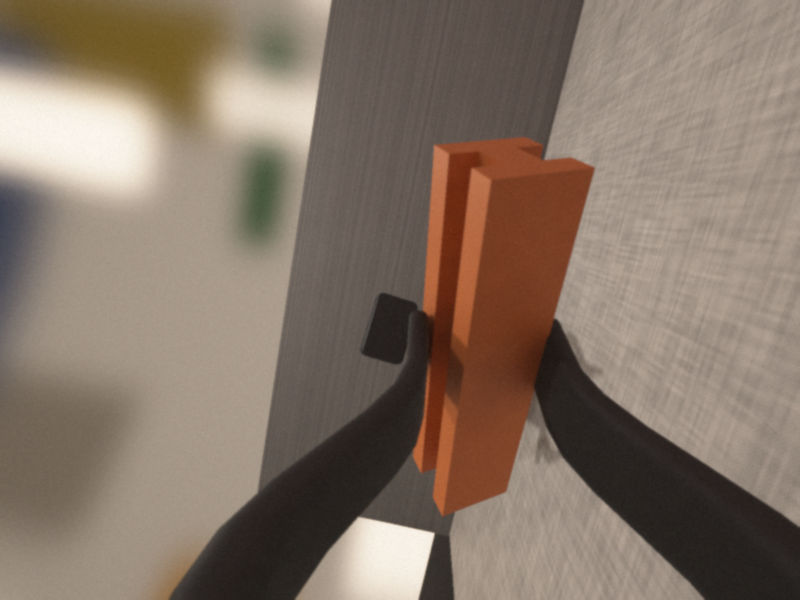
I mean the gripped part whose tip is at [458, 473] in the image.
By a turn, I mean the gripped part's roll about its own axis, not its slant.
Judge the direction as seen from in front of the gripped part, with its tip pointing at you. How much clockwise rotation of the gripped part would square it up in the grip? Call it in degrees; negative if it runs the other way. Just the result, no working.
-25
